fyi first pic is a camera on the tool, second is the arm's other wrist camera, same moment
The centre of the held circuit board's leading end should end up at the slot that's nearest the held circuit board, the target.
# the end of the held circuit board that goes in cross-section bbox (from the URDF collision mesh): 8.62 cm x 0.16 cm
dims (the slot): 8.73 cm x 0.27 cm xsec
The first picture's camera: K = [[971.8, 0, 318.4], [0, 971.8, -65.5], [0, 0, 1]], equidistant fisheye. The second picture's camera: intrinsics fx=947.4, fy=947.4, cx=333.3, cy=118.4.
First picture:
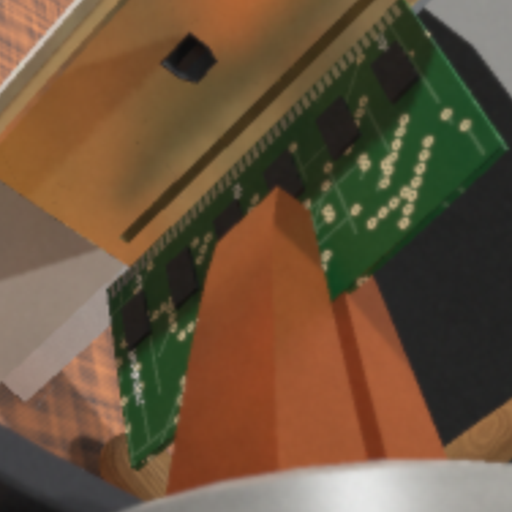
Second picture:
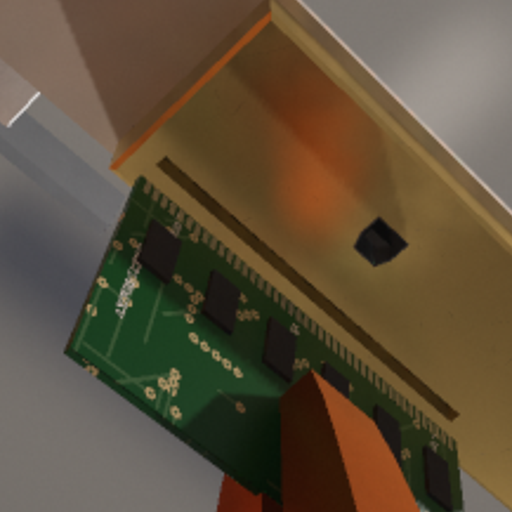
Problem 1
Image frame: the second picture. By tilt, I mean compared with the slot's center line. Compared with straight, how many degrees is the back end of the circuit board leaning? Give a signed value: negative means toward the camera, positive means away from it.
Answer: +7°
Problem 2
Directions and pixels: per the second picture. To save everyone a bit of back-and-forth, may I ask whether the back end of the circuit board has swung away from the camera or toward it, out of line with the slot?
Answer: Away
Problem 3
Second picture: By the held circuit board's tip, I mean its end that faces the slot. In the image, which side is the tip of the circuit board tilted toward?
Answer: Right
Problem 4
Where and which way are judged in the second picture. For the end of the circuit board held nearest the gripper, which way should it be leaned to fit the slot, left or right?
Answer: right
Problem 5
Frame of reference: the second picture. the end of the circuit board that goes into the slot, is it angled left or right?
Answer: right
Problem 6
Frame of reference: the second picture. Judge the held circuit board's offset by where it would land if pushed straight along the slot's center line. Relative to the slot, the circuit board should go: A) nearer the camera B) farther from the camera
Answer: B
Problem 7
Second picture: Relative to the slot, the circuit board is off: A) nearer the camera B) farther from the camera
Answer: A
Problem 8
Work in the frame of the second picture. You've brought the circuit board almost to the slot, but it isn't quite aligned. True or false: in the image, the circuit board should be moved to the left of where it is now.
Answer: False
